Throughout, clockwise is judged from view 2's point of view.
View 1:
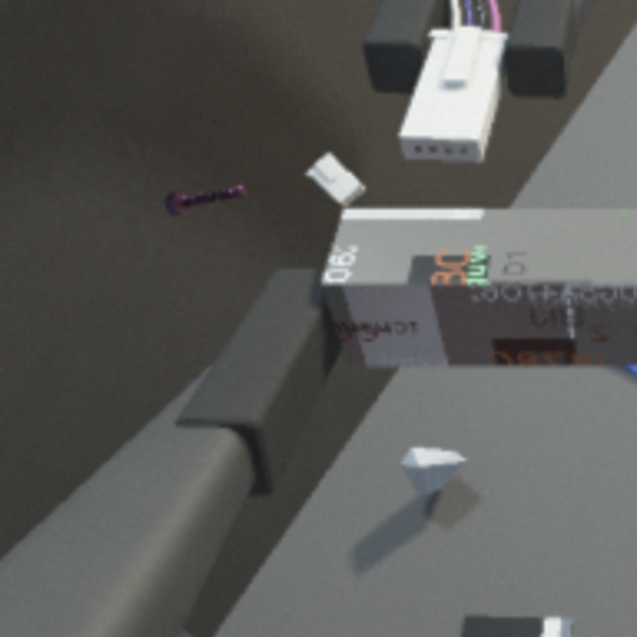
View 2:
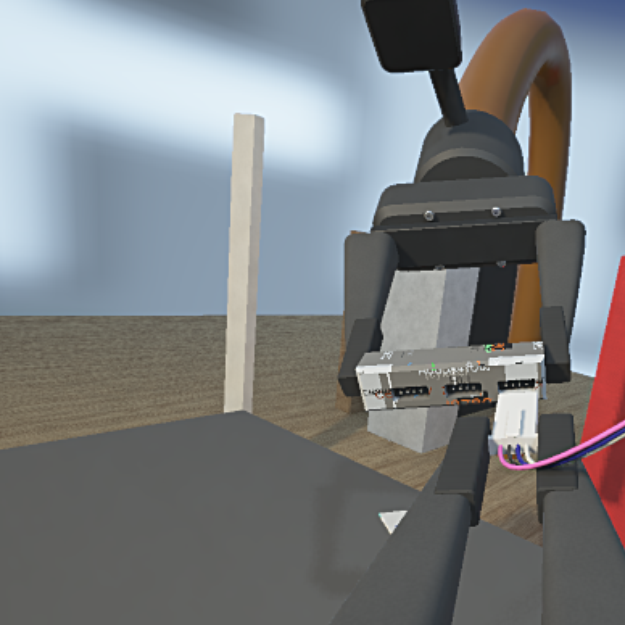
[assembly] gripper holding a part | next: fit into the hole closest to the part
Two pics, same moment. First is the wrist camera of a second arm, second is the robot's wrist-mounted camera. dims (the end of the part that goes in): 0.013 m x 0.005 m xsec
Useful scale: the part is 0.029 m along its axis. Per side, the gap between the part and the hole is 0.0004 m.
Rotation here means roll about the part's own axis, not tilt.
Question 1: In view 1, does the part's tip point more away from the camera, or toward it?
toward
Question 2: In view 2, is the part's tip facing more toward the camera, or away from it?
away
